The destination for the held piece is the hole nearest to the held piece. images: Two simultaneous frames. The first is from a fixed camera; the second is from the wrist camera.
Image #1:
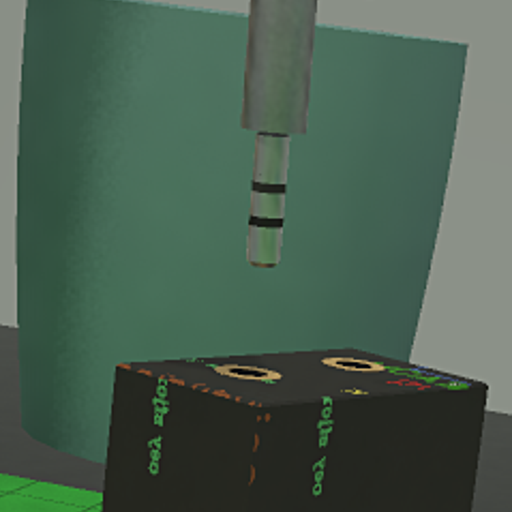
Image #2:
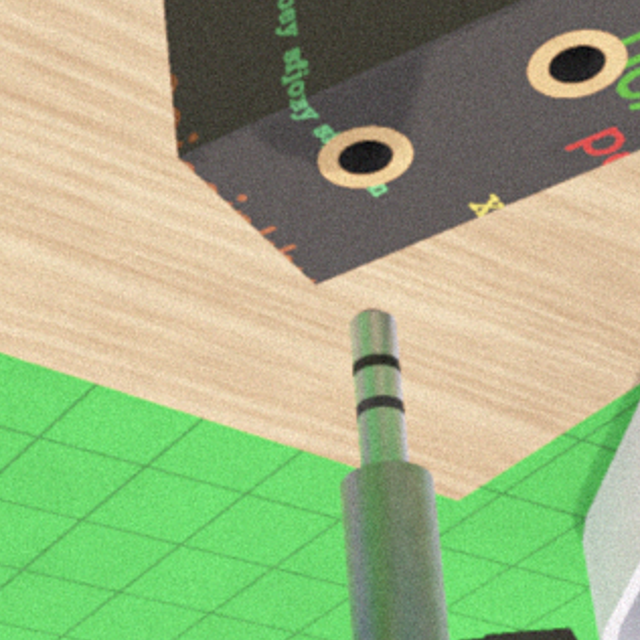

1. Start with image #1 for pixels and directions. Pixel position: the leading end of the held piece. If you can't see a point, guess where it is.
(262, 265)
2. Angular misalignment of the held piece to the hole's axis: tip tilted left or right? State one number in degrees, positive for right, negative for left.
+2
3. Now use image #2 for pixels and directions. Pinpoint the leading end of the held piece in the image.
(372, 317)
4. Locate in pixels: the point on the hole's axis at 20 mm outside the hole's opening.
(396, 385)
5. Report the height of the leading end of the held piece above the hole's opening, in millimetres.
12.0 mm
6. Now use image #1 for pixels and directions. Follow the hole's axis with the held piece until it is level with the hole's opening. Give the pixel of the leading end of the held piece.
(249, 378)
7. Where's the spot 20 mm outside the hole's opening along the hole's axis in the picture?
(269, 185)
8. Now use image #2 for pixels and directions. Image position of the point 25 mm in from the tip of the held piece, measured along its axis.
(399, 623)
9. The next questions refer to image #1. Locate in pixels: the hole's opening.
(248, 372)
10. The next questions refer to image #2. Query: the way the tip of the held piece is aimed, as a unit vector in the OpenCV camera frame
[-0.07, -0.91, 0.40]
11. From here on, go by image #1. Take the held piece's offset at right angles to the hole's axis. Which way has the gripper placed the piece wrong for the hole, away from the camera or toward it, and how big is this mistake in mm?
Toward the camera, 3.4 mm.
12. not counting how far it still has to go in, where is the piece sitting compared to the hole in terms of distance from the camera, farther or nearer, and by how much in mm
nearer, 3.4 mm
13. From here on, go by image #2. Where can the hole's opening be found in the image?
(365, 157)
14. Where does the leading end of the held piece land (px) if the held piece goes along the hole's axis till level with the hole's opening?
(354, 185)
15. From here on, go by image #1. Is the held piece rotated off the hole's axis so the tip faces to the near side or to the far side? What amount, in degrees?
Far side, 1 degree
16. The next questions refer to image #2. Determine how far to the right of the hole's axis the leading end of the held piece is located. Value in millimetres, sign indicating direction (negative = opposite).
-1.1
